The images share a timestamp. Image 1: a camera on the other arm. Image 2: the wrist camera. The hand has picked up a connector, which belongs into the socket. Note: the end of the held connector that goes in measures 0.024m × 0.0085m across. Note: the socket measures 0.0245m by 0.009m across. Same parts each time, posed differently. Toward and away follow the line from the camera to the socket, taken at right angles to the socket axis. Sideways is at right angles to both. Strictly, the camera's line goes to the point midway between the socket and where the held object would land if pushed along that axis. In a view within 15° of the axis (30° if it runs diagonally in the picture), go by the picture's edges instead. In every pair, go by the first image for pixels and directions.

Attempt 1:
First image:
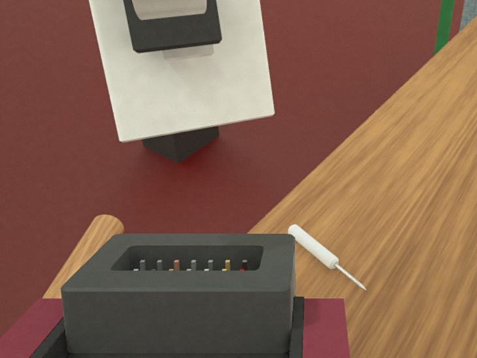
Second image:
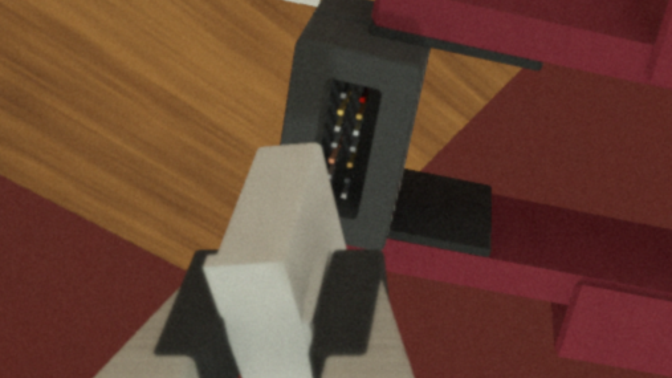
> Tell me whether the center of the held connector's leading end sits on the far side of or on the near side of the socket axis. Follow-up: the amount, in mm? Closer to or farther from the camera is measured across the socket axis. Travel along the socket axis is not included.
0.3 mm to the far side

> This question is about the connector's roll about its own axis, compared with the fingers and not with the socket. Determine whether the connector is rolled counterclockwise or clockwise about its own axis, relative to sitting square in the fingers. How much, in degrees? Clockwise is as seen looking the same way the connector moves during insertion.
5° counterclockwise

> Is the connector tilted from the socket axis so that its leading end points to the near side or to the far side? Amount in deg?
1° to the far side

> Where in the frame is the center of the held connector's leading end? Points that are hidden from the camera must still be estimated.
[199, 123]

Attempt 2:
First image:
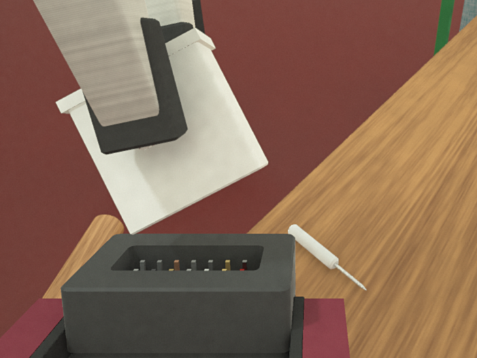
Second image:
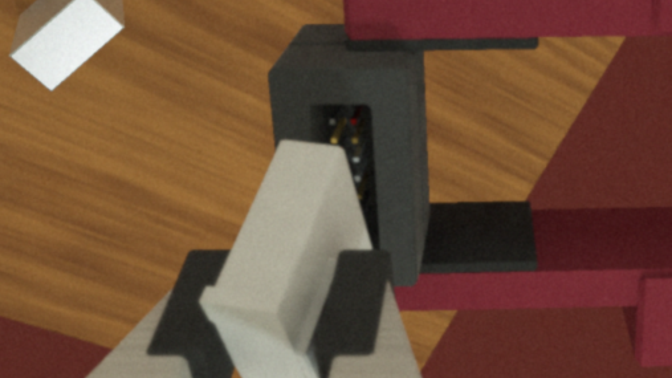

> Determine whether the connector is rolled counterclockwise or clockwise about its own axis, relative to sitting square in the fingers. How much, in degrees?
3° counterclockwise

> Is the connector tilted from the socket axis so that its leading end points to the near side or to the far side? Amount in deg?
19° to the near side

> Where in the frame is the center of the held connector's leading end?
[203, 198]

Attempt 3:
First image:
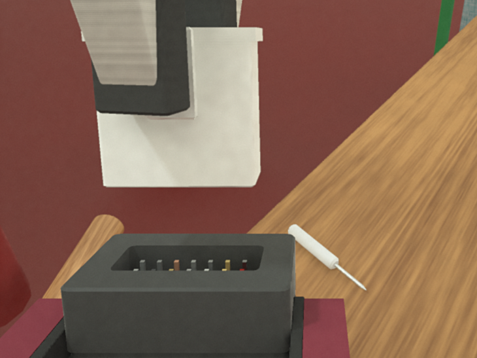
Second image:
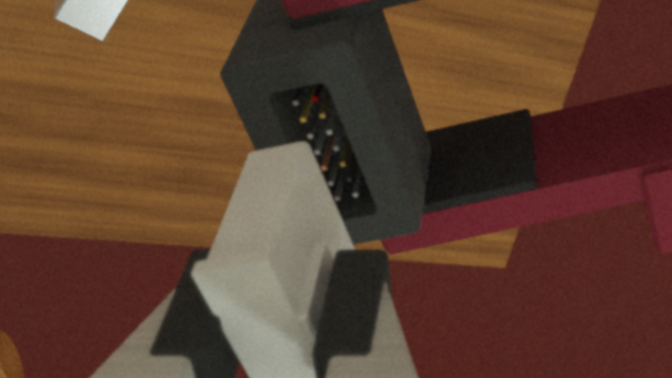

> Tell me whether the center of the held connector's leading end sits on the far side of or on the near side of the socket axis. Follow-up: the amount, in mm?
0.1 mm to the near side

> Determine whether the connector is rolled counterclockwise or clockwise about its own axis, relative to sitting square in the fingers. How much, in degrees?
14° counterclockwise

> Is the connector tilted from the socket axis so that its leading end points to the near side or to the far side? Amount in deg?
0°

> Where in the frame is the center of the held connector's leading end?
[185, 179]

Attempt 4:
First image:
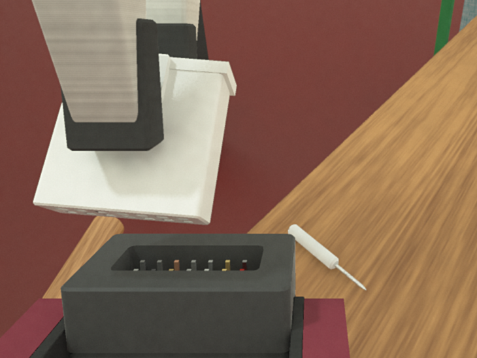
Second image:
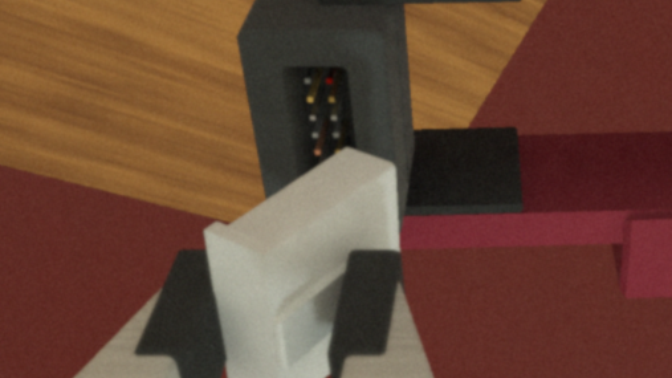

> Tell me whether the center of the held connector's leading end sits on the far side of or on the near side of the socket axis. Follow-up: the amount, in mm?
5.1 mm to the near side

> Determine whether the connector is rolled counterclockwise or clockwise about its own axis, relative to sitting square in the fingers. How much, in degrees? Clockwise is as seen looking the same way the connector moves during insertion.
1° clockwise

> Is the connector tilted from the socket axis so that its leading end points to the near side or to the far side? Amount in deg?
28° to the near side

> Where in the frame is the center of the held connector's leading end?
[125, 215]
